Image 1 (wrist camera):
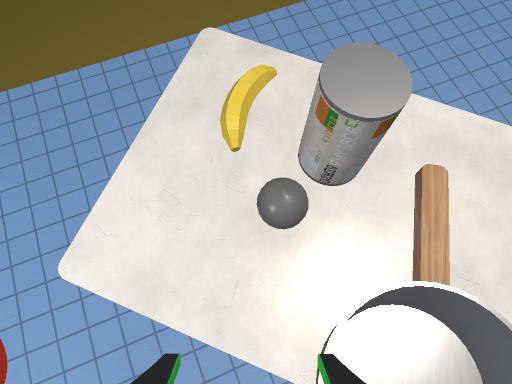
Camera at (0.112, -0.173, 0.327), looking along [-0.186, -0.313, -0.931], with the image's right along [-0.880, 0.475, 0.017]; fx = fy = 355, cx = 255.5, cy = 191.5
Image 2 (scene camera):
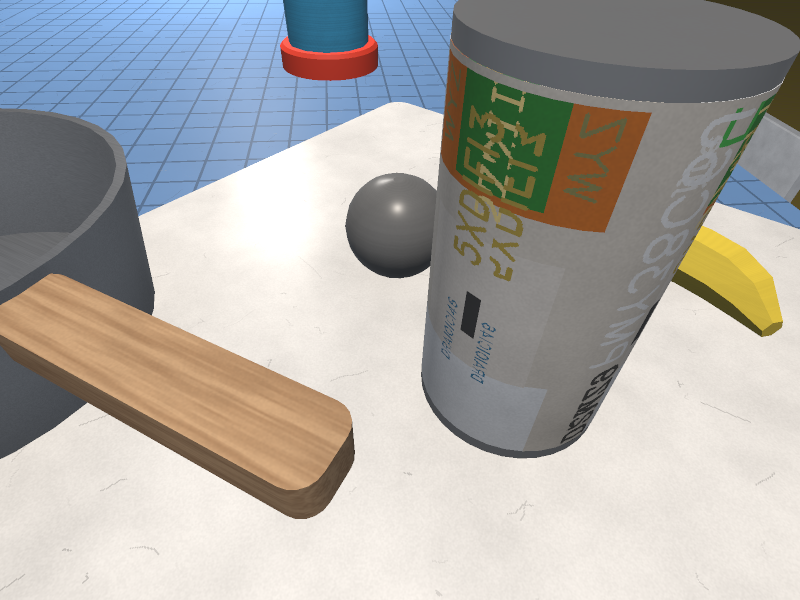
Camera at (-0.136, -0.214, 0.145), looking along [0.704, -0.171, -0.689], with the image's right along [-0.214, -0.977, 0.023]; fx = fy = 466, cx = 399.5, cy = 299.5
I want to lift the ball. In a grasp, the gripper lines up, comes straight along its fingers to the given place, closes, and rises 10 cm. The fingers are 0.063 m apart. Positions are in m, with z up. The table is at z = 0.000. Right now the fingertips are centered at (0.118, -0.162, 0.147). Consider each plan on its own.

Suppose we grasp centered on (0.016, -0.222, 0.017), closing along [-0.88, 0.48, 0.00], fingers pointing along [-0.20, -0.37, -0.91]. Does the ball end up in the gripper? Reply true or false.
false

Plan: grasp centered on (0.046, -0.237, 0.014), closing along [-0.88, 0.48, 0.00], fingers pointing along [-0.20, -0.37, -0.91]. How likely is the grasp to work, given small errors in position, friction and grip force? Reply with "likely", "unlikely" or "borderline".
unlikely

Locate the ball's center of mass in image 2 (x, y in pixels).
(397, 226)

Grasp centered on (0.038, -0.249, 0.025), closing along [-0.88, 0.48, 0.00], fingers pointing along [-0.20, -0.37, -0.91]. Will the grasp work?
Yes.

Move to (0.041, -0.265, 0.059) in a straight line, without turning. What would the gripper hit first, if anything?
Nothing

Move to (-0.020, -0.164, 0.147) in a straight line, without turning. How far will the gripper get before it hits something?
All the way
